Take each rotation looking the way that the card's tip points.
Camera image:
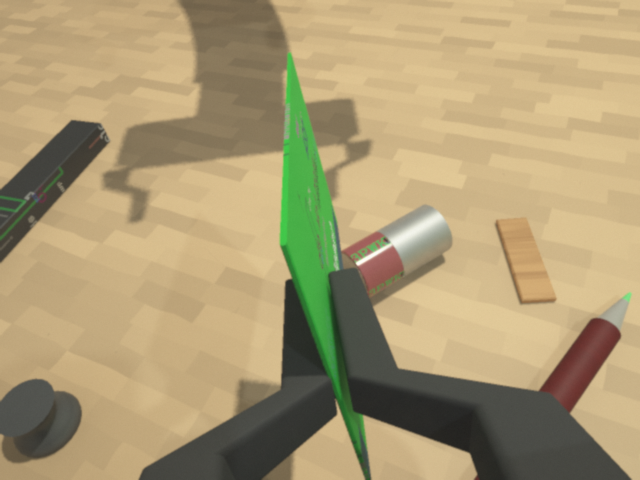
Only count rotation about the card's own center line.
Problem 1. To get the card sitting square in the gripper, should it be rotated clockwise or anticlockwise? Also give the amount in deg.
clockwise, 6.0 degrees
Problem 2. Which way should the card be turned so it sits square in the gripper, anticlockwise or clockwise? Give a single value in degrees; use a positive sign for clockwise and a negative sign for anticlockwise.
6.0
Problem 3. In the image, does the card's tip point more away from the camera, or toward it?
away
